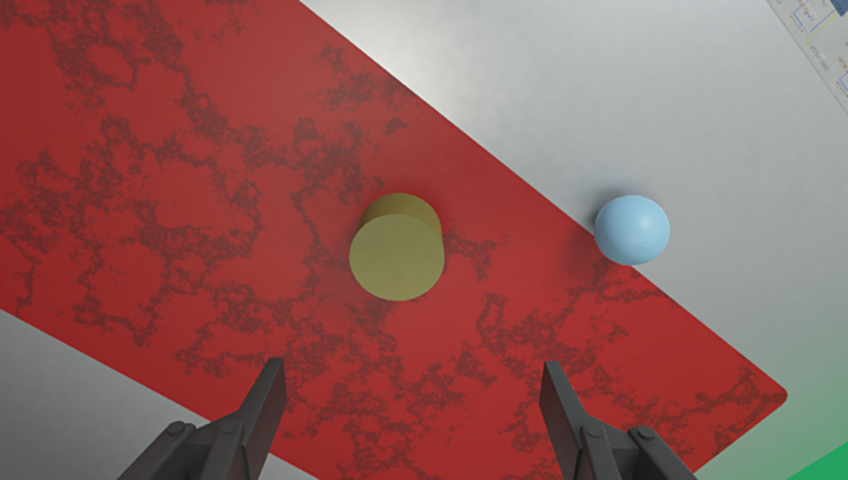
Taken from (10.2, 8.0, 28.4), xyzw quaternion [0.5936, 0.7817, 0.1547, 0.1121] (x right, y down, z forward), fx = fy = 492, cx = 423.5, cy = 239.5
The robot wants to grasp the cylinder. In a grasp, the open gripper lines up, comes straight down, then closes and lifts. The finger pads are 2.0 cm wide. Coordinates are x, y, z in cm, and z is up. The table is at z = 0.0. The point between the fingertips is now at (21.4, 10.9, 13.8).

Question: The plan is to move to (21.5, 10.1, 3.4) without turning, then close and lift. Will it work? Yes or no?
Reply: Yes
